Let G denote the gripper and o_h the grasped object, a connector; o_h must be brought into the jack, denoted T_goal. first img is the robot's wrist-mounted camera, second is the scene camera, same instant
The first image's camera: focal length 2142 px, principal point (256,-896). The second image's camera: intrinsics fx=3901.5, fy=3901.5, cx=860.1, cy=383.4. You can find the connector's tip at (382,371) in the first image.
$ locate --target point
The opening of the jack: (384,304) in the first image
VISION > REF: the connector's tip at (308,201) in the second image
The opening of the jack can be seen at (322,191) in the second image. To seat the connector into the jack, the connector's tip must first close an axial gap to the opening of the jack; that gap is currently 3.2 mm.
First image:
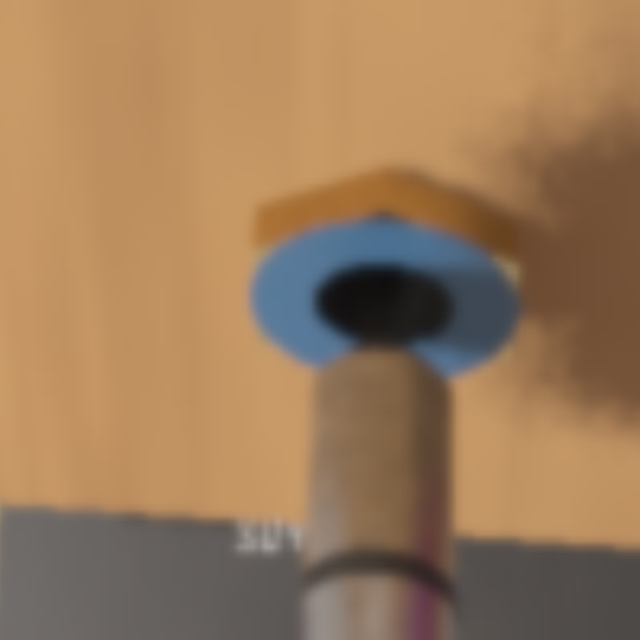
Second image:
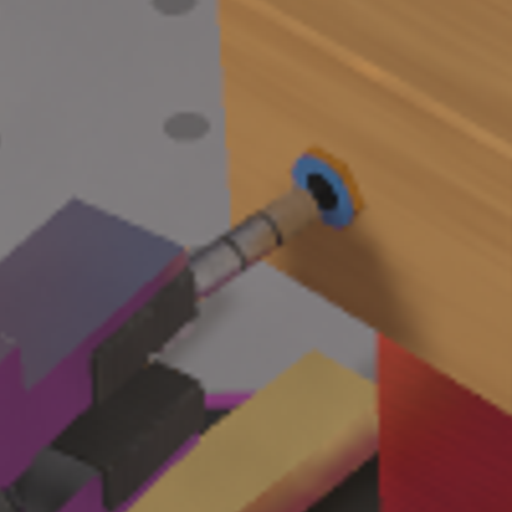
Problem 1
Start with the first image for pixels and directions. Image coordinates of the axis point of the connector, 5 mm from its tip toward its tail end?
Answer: (380,488)

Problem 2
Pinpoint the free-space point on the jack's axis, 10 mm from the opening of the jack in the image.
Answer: (379,536)

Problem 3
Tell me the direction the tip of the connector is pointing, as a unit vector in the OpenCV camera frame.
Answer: [0.07, -0.49, 0.87]

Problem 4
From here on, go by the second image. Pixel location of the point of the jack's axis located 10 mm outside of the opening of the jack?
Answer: (276,223)

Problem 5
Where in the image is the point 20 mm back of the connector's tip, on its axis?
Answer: (214,265)

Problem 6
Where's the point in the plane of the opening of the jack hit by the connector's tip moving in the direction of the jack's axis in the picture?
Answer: (323,192)

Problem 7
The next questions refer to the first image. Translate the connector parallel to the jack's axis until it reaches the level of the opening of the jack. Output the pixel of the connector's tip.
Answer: (384,302)

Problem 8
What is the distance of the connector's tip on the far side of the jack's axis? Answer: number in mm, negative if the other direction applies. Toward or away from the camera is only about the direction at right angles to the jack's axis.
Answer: 0
